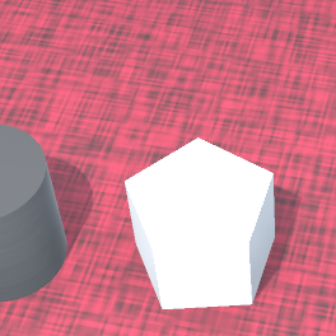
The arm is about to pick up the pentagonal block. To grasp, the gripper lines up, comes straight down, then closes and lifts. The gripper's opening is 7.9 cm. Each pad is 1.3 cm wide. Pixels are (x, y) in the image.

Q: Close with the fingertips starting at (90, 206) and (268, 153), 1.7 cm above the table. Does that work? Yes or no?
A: No
